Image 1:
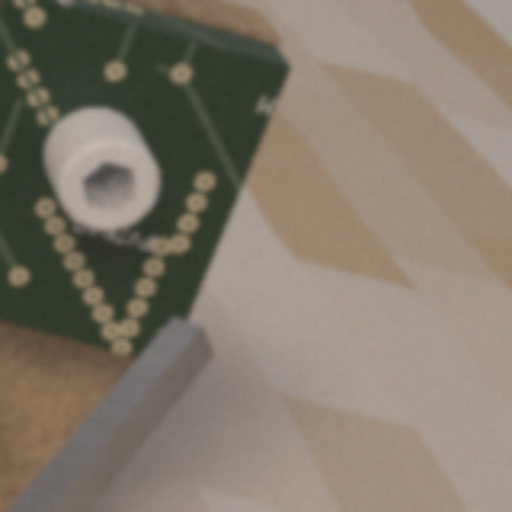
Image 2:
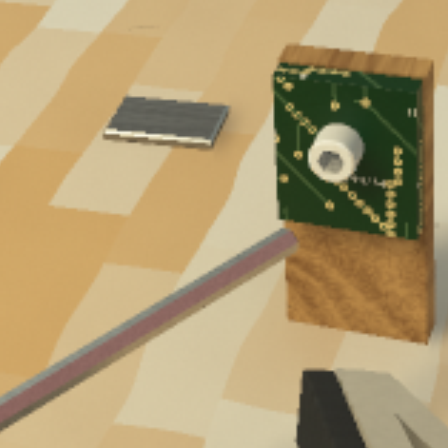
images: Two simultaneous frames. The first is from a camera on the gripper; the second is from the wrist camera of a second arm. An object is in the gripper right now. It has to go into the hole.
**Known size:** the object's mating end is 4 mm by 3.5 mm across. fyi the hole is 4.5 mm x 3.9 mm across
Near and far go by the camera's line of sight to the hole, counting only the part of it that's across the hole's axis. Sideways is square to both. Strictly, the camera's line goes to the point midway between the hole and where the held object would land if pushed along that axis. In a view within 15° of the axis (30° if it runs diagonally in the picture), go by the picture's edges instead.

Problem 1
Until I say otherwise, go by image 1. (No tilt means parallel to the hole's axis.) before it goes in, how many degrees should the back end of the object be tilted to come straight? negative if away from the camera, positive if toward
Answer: -19°
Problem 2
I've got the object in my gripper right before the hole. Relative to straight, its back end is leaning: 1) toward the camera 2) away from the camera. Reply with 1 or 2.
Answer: 1
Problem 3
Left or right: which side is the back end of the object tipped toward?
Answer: Left
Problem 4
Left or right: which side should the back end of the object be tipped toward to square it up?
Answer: Right
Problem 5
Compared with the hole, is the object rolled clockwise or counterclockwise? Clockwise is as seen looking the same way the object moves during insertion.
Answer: counterclockwise
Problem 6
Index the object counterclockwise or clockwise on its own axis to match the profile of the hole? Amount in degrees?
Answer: clockwise, 16 deg
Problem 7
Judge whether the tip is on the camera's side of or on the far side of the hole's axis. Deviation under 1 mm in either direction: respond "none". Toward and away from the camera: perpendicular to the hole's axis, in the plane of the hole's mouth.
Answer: none
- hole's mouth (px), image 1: x=110, y=187
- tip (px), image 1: x=187, y=344
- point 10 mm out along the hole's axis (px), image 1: x=142, y=251
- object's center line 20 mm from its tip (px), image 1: x=76, y=476
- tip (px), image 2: x=291, y=238
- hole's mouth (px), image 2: x=330, y=162
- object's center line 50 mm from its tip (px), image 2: x=16, y=404
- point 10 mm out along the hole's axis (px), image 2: x=314, y=194
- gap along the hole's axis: 23 mm
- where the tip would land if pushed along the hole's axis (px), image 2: x=330, y=162
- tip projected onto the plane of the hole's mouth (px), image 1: x=108, y=188
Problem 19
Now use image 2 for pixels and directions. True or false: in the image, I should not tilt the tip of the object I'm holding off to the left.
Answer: False
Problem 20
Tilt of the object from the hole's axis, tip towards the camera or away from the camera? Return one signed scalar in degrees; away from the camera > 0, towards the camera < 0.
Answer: -21
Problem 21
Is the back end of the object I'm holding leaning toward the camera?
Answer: No.
